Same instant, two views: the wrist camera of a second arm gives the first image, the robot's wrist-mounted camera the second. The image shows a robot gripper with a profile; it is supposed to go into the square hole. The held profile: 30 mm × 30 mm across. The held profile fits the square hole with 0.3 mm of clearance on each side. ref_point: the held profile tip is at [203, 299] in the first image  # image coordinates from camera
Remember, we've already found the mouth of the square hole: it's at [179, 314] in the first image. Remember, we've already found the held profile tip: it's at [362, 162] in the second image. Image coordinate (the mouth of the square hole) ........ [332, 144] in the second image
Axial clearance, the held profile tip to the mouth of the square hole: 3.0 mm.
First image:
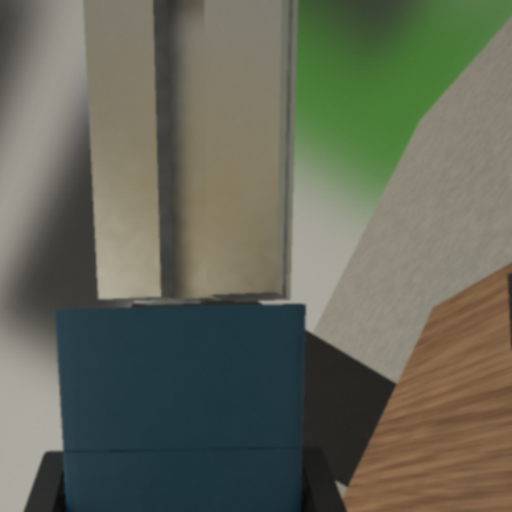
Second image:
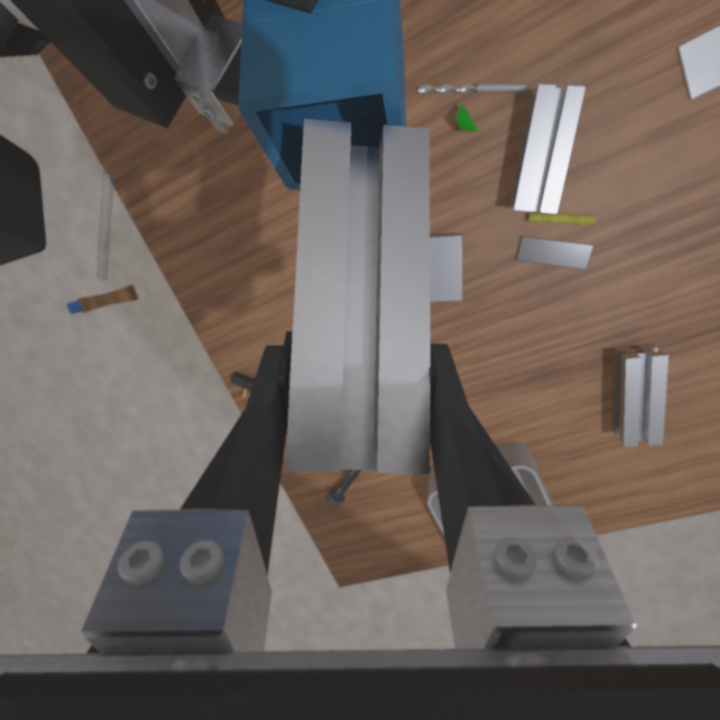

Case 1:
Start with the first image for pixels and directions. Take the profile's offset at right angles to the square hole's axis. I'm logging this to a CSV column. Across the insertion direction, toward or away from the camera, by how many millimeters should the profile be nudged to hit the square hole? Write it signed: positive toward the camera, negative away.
7.3

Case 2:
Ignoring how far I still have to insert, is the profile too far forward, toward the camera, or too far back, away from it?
It's too far back.

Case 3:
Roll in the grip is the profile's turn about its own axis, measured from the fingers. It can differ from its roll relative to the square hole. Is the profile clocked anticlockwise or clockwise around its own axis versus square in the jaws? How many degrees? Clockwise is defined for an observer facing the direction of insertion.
clockwise, 4 degrees
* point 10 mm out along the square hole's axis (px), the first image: [178, 254]
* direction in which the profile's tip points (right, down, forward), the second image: [0.03, -0.98, 0.17]
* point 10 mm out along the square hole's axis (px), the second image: [332, 179]

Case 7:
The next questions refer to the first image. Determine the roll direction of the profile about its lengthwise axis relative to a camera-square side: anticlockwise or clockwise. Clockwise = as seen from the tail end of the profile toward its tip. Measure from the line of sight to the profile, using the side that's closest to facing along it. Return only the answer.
clockwise
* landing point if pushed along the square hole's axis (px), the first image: [203, 316]
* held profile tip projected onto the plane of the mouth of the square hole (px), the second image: [362, 152]

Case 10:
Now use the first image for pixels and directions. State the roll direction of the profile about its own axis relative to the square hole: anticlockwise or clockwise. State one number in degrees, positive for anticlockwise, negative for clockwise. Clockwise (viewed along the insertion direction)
-15

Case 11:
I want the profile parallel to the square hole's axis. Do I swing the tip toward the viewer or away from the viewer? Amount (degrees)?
toward, 2 degrees

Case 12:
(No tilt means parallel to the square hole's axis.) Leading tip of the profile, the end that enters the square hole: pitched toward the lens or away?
Away
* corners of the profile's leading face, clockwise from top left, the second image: [304, 118], [429, 128], [406, 195], [308, 189]
